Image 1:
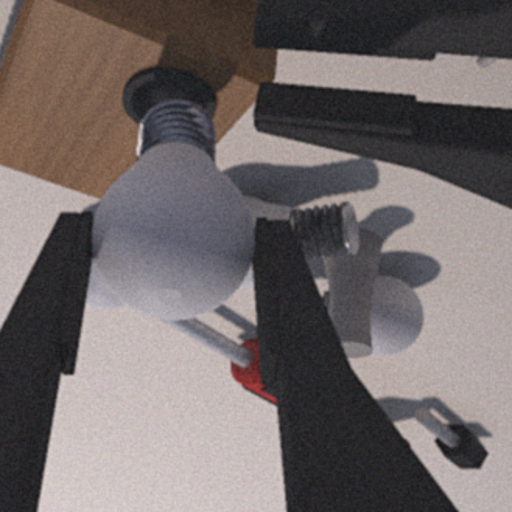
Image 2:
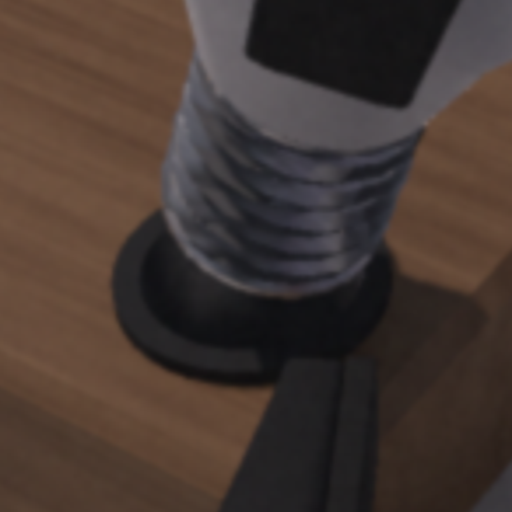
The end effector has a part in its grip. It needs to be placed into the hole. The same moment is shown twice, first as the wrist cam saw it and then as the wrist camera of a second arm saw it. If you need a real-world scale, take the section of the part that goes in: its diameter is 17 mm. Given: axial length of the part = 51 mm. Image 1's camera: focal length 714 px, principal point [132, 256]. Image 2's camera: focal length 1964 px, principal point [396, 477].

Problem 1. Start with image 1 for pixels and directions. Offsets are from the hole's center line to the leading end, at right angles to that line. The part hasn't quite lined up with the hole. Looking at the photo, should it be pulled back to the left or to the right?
It should be pulled back to the left.
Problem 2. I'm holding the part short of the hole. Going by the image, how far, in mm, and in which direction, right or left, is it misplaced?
3 mm, right
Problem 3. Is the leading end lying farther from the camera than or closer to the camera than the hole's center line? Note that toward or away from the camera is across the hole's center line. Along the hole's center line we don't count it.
closer
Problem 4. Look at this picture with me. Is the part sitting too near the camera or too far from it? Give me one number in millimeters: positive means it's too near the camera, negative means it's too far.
+3 mm
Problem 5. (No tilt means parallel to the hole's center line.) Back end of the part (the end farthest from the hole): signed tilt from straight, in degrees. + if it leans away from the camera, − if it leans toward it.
-18°
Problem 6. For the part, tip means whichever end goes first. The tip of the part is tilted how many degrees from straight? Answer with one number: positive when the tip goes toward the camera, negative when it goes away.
-18°
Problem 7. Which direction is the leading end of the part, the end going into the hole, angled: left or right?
left
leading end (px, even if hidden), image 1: [177, 130]
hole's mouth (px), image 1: [168, 105]
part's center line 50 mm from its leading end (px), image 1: [170, 293]
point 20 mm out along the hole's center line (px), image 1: [156, 176]
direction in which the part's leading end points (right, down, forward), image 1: [0.07, -0.69, 0.72]
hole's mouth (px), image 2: [251, 270]
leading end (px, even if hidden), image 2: [270, 211]
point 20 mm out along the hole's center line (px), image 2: [225, 64]
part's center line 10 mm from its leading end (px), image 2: [299, 121]
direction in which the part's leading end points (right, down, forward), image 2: [-0.26, 0.52, 0.82]
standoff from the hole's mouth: 9 mm
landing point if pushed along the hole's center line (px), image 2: [280, 302]
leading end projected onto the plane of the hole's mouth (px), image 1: [182, 98]
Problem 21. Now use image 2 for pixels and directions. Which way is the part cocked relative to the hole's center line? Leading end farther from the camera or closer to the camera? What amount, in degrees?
farther, 11°
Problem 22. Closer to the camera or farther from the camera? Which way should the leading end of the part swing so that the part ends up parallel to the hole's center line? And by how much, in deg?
closer, 11°
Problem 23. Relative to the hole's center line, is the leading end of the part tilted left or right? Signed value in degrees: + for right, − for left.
-16
